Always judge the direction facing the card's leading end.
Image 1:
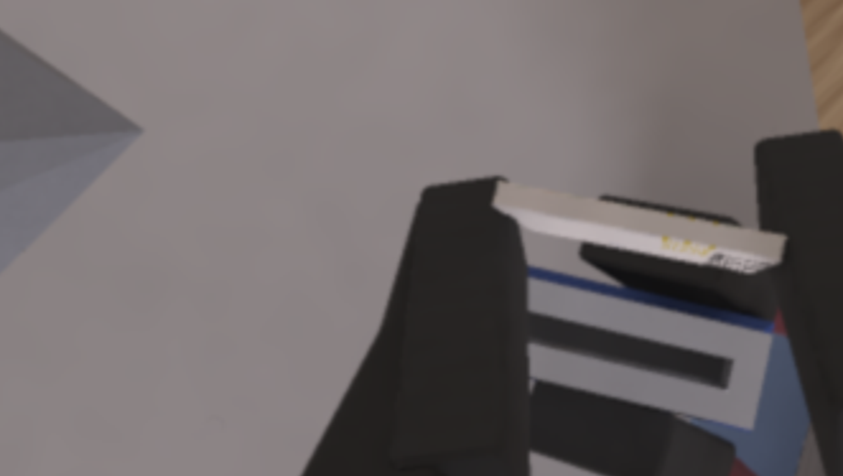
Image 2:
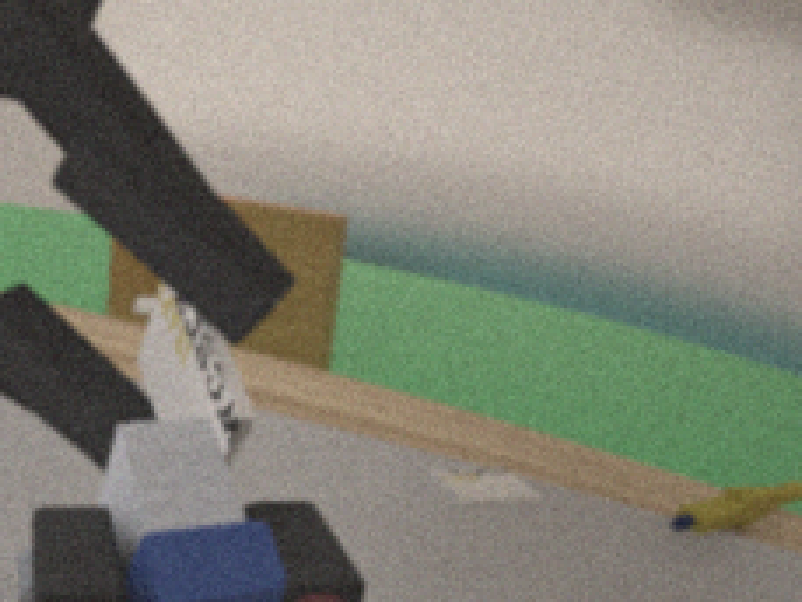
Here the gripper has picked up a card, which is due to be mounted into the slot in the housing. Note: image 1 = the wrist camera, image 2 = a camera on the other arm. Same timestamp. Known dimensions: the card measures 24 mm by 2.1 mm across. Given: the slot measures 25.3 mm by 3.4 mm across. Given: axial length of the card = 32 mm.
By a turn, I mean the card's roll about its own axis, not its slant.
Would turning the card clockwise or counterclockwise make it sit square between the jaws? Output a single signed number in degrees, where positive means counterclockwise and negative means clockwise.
-19
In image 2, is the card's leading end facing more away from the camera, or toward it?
toward
